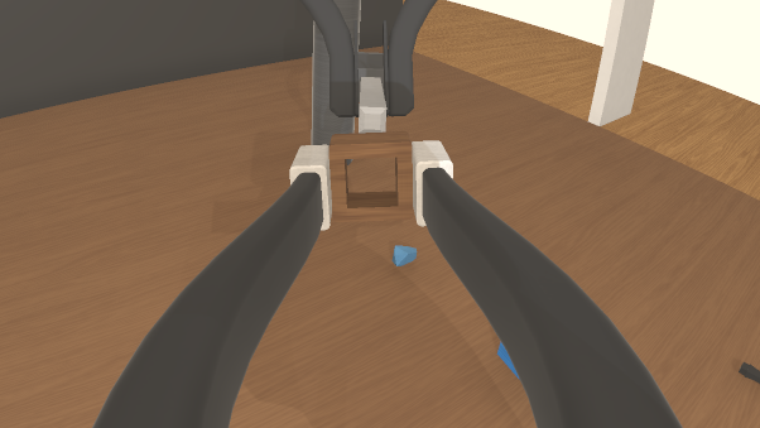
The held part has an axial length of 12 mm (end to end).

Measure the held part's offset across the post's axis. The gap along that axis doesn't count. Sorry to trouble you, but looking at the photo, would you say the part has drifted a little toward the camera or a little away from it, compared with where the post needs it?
away
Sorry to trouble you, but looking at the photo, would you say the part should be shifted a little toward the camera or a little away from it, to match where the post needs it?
toward
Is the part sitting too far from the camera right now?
Yes
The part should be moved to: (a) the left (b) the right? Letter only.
b
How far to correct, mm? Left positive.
-1.0 mm
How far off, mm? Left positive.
1.0 mm
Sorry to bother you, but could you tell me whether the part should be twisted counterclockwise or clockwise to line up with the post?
Clockwise
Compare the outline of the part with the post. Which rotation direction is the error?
Counterclockwise
